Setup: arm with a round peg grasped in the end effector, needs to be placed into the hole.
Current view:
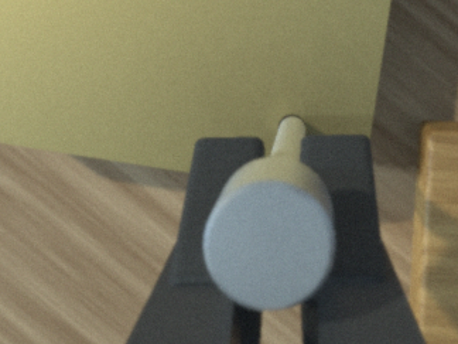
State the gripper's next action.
It's lined up and straight, so push it straight in.
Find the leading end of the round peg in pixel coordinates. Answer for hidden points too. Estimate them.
(292, 129)
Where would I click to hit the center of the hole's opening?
(291, 128)
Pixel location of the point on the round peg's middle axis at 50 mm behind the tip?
(279, 194)
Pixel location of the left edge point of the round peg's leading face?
(281, 129)
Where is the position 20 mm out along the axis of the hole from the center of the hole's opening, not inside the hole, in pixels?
(288, 147)
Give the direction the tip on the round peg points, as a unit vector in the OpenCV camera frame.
[0.04, -0.02, 1.00]
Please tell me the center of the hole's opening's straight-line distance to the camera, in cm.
14.8 cm
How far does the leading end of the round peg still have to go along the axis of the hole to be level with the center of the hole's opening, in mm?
Hard to tell when looking along the axis: probably 0 to 14 mm. A side view would help.
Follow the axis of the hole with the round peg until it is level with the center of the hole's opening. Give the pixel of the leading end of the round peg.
(292, 128)
